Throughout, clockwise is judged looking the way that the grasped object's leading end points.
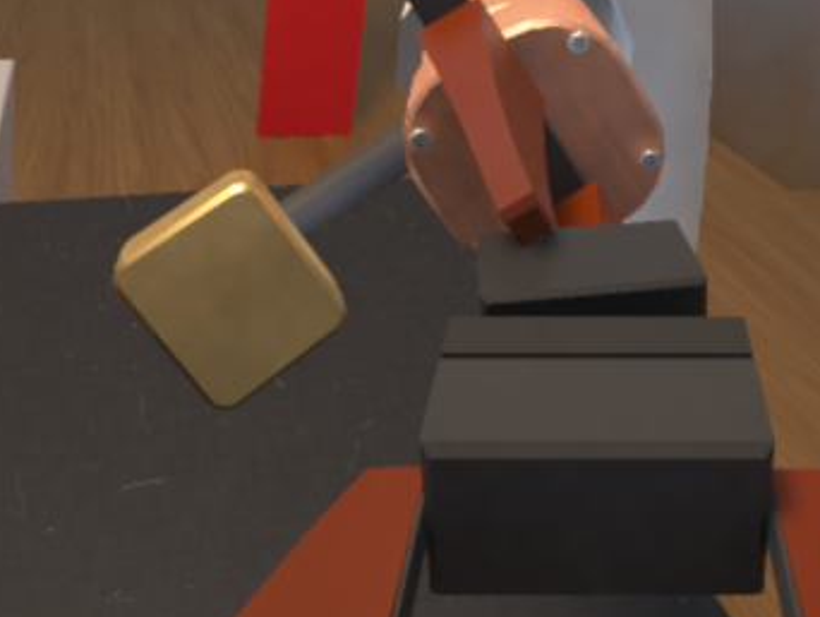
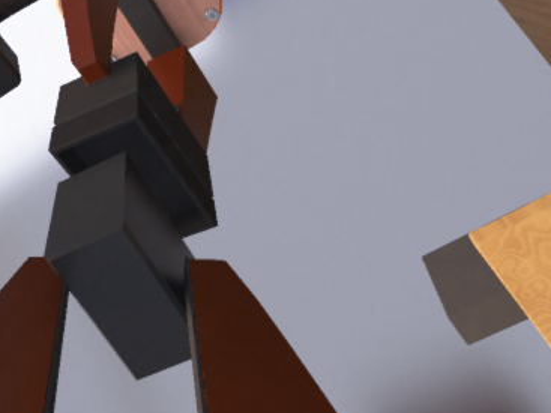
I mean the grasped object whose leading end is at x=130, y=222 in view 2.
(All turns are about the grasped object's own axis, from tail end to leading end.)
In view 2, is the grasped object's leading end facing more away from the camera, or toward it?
Away
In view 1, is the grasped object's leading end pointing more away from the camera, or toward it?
Toward
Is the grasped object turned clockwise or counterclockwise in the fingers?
Counterclockwise
